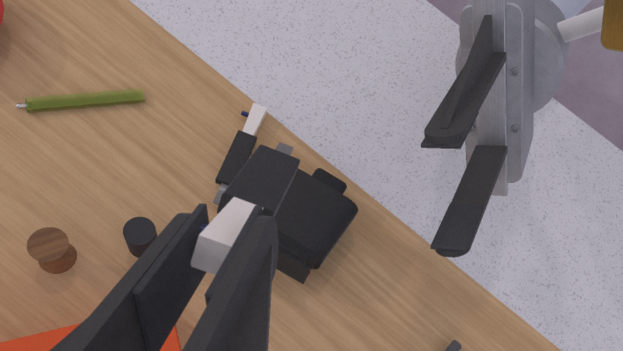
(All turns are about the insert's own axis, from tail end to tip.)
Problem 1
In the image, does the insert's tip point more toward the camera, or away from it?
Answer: Away
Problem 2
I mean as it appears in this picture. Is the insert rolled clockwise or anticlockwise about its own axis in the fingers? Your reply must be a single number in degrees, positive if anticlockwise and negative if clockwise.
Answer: -21
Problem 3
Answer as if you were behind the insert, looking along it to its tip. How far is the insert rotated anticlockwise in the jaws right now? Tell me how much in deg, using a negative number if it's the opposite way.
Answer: -21
